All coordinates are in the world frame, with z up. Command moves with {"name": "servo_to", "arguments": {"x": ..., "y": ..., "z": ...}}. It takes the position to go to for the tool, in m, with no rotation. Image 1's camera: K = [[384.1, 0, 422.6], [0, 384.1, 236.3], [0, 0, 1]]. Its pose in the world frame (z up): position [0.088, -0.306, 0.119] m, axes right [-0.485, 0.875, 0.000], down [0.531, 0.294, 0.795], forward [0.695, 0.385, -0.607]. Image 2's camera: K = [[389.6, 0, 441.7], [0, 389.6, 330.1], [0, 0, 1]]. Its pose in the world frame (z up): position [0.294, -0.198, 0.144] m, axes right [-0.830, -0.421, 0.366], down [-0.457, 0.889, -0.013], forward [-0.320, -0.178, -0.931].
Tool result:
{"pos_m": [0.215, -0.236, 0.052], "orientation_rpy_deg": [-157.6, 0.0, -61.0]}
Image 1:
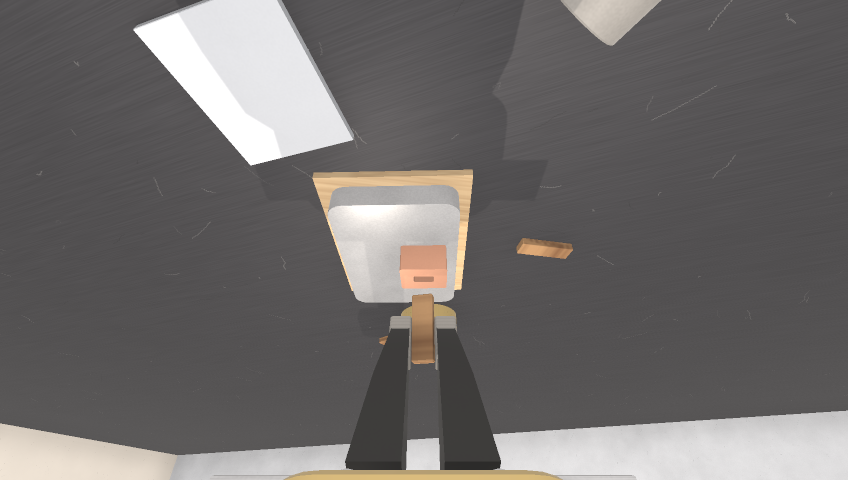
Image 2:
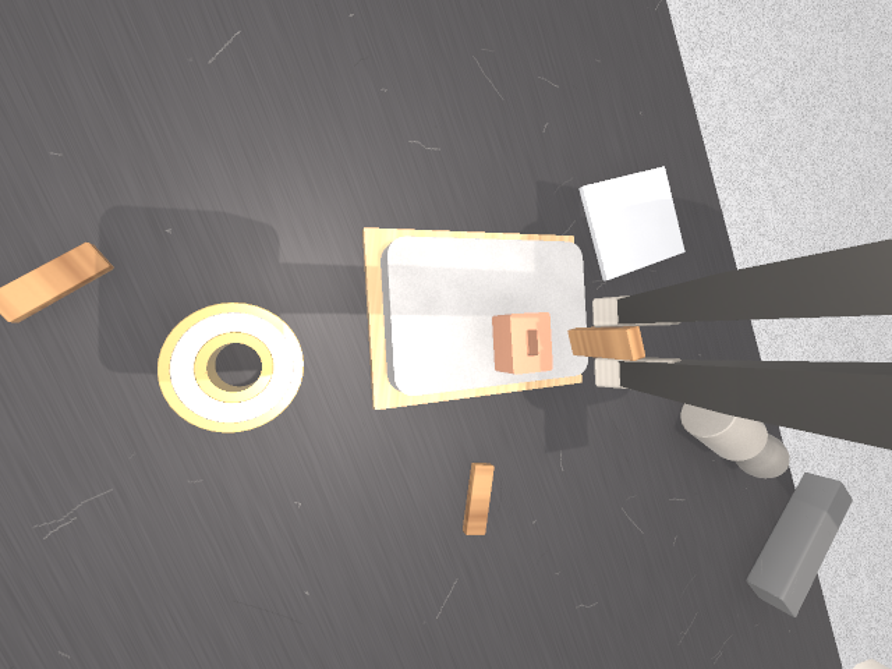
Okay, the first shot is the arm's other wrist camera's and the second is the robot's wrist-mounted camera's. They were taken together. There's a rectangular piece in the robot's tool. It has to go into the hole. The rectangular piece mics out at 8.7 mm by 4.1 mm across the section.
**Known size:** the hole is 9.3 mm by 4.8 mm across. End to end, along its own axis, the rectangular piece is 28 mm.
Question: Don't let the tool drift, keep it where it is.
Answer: {"name": "servo_to", "arguments": {"x": 0.215, "y": -0.236, "z": 0.052}}
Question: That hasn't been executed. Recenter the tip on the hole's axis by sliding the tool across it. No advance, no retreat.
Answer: {"name": "servo_to", "arguments": {"x": 0.222, "y": -0.232, "z": 0.052}}
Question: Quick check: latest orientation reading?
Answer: [-157.6, 0.0, -61.0]
